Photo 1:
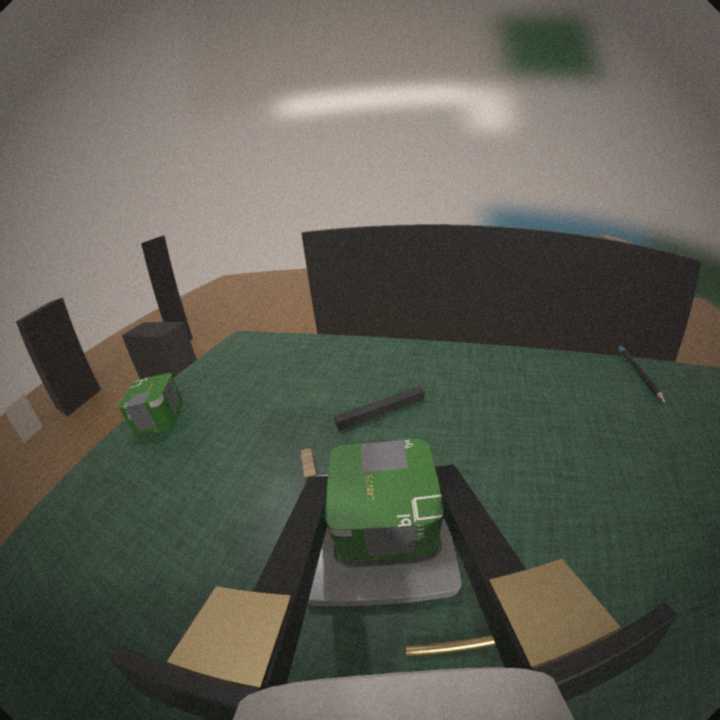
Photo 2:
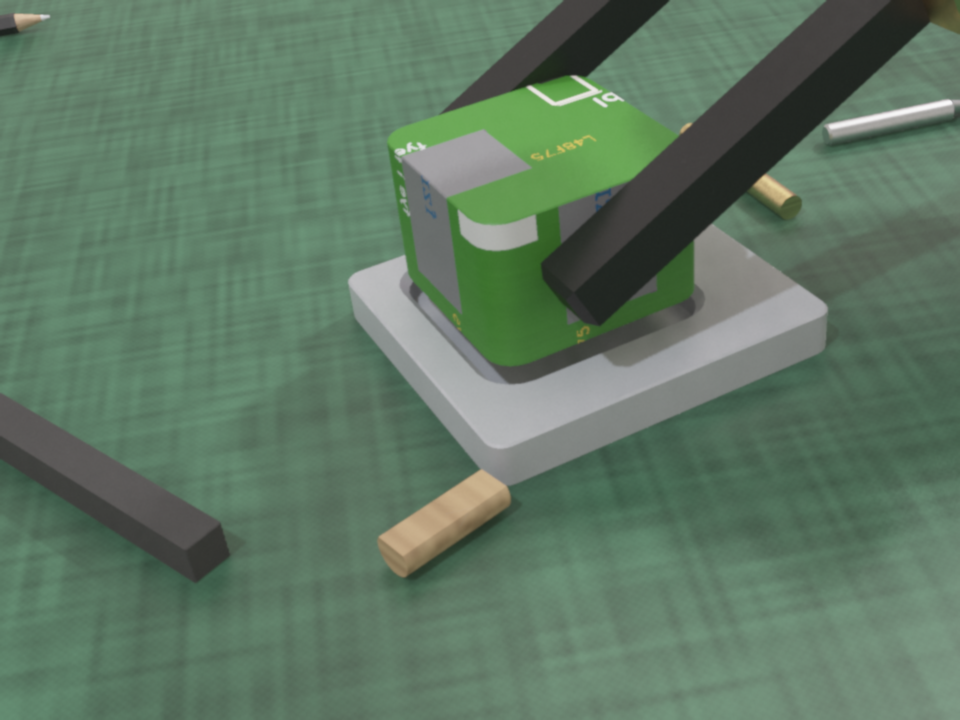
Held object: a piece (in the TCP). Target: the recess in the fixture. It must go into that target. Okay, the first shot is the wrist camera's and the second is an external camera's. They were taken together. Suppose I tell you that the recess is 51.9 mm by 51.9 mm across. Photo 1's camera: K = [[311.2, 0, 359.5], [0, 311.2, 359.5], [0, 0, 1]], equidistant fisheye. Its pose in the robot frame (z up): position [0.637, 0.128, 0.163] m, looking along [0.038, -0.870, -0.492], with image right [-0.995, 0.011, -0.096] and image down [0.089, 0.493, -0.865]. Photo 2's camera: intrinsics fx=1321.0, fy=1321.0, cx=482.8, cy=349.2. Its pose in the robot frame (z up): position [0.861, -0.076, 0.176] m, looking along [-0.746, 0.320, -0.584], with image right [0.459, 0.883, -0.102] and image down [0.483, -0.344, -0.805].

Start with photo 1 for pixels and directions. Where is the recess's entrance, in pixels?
(385, 520)
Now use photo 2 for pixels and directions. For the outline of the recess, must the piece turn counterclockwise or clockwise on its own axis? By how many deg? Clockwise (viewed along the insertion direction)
0 degrees
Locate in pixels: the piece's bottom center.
(547, 279)
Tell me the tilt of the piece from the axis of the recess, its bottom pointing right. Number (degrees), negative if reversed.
0
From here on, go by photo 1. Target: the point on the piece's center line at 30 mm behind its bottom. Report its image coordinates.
(382, 485)
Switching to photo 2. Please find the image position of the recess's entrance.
(547, 289)
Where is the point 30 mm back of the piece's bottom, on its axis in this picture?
(536, 161)
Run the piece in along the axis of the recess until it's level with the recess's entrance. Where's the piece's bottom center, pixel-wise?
(548, 289)
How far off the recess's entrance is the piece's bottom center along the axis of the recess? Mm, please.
2.8 mm
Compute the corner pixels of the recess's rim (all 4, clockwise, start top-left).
(397, 276), (586, 208), (709, 303), (501, 387)
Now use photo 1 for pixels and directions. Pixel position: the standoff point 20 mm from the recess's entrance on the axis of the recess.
(383, 500)
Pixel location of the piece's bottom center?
(385, 517)
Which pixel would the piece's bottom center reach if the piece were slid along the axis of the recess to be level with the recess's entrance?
(385, 520)
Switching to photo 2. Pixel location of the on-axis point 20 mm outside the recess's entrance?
(541, 213)
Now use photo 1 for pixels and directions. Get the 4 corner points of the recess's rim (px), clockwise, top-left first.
(339, 486), (425, 479), (439, 556), (336, 564)
